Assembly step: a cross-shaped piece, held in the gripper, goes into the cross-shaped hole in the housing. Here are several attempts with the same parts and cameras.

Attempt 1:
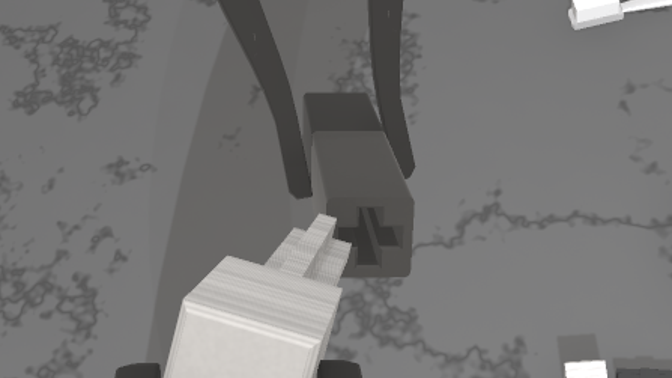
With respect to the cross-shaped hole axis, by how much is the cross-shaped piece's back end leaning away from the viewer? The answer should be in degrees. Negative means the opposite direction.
-16

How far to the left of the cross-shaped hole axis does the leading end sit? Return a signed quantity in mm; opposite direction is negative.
9.1

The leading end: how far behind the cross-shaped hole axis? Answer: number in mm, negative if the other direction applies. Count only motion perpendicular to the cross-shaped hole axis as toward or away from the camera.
-2.3
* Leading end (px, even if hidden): [321, 243]
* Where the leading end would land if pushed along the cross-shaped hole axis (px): [320, 238]
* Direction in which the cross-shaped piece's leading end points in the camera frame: [0.13, -0.11, 0.99]

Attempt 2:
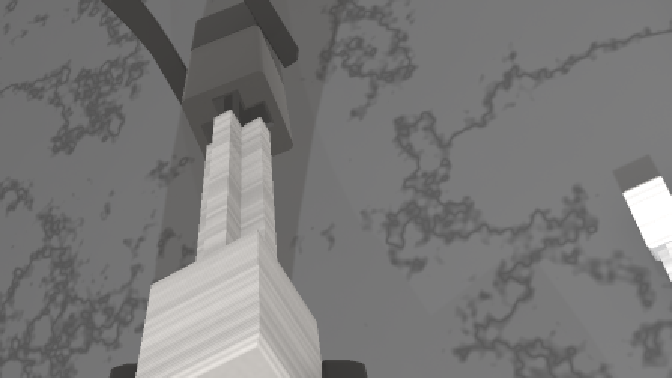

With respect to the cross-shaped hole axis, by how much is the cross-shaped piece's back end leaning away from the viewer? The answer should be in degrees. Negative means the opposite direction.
3

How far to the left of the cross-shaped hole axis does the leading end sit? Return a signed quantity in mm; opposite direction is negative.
-0.1

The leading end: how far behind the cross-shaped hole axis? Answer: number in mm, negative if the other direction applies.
0.1
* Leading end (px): [238, 137]
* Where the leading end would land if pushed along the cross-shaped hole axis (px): [238, 125]
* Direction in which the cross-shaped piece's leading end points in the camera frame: [-0.05, -0.38, 0.92]

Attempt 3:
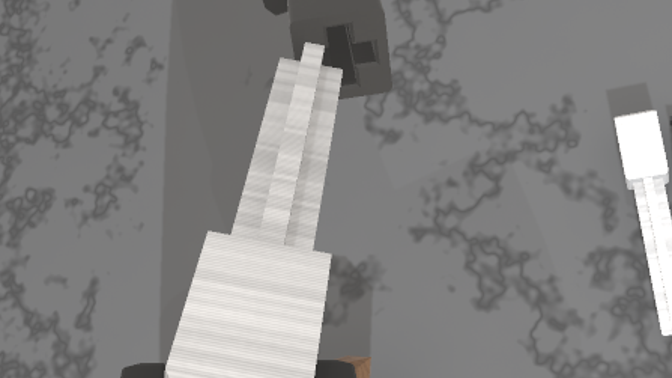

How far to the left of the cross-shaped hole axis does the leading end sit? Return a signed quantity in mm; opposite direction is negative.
5.9

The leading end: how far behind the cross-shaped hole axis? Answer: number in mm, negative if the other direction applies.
0.5
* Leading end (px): [310, 70]
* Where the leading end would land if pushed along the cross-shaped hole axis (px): [309, 65]
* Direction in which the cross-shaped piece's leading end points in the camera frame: [0.11, -0.55, 0.83]

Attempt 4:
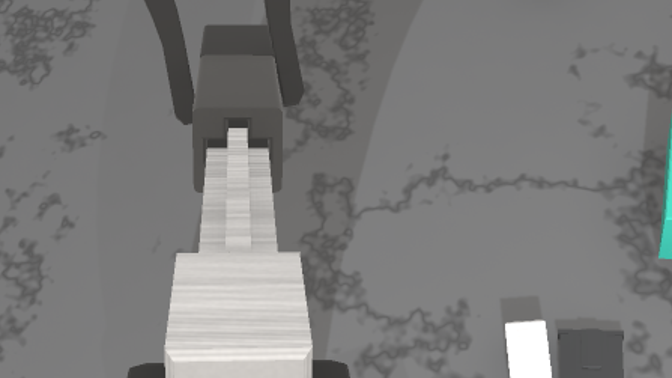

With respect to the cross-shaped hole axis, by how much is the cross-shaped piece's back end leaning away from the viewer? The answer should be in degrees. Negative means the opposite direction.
0

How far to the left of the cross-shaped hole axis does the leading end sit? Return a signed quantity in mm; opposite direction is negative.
0.0

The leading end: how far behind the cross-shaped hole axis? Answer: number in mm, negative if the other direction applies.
0.0
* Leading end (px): [237, 155]
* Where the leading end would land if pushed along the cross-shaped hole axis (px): [237, 150]
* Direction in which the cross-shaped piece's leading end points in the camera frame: [-0.06, -0.34, 0.94]
